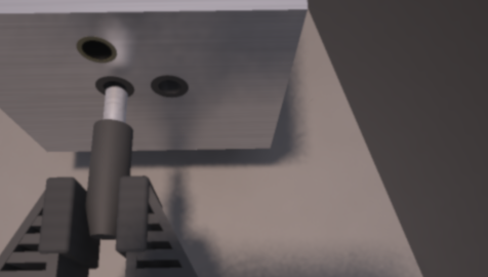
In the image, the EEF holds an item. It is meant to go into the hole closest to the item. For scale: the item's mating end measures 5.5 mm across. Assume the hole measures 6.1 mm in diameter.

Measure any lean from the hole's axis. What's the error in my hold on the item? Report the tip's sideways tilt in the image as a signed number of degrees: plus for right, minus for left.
2°
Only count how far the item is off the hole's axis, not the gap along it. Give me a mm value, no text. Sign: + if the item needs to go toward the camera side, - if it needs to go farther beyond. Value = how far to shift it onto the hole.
-3.4
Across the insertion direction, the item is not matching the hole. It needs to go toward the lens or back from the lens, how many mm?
Back from the lens, 3.4 mm.
